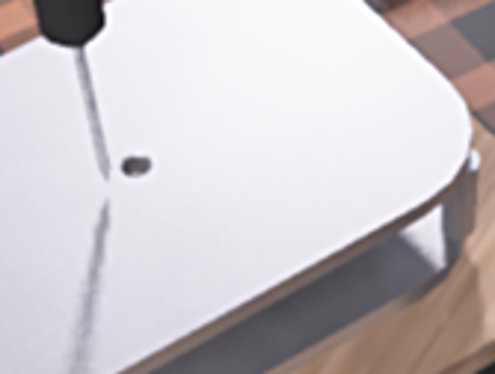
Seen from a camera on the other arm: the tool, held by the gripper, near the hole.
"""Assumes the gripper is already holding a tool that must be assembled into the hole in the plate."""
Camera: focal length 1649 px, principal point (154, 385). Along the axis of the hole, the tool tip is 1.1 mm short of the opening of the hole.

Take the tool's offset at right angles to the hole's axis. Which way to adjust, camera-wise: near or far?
Far.
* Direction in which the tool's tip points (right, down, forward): [0.14, 0.63, 0.76]
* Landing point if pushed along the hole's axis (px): (108, 187)
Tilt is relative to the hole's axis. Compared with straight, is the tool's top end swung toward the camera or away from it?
The top end is swung away from the camera.
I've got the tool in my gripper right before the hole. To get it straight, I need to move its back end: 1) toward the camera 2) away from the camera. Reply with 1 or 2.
1
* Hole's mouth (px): (136, 165)
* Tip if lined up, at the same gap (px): (135, 159)
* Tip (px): (107, 182)
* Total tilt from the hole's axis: 4 degrees
